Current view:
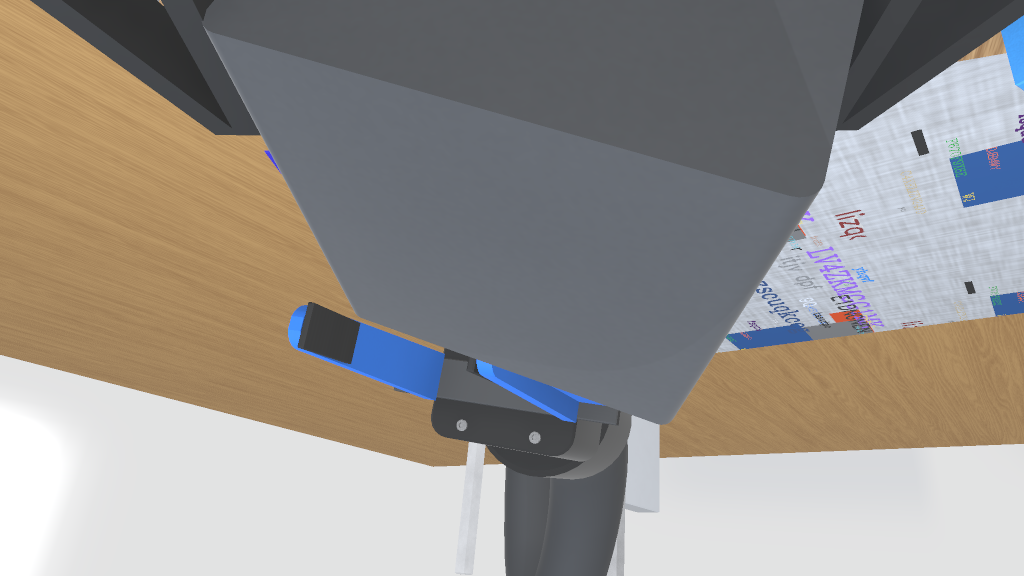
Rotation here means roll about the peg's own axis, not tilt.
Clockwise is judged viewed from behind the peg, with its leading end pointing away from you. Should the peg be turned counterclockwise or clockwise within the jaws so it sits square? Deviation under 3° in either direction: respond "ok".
Counterclockwise
